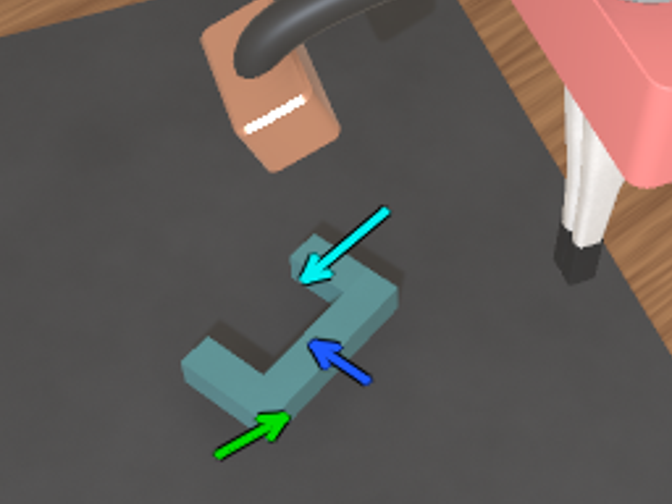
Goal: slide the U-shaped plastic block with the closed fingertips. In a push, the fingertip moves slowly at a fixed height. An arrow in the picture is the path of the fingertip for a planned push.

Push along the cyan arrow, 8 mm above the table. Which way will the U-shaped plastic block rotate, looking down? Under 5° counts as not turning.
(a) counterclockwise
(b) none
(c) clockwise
a
